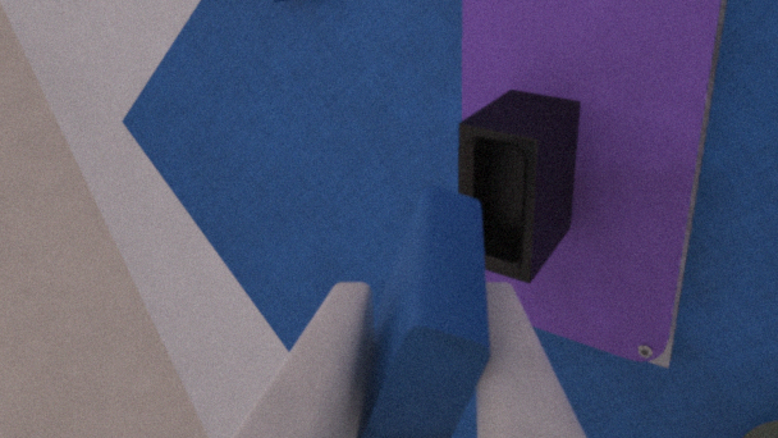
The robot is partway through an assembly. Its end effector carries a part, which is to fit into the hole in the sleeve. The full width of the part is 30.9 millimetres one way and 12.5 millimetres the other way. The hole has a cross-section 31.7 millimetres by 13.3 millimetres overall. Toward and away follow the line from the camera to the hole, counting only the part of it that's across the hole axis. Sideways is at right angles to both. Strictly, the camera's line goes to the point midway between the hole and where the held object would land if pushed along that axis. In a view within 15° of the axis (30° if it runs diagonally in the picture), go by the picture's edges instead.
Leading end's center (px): (430, 253)
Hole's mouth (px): (494, 205)
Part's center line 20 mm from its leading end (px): (424, 316)
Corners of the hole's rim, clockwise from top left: (470, 140), (521, 151), (516, 268), (469, 254)
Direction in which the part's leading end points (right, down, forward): [-0.02, -0.36, 0.93]
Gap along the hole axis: 26.0 mm
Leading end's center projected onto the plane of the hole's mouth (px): (485, 201)
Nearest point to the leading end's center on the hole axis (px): (439, 258)

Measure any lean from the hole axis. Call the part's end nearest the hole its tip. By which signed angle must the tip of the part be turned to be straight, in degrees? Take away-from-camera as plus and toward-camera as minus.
-19°

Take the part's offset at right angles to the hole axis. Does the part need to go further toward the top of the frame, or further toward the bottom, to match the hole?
Further toward the bottom

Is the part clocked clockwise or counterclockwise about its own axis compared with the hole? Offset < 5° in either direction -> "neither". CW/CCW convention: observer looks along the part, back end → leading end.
Clockwise

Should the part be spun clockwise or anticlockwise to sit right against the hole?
anticlockwise

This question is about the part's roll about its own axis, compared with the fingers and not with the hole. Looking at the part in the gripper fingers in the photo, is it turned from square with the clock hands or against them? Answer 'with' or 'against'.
with

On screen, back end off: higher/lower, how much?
Lower, 22°

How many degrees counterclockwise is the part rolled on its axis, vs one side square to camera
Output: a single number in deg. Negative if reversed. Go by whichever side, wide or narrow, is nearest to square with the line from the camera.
-15

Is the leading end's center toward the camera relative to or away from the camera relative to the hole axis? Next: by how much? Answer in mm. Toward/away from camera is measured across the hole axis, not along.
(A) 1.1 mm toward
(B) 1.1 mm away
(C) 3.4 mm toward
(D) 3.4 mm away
B
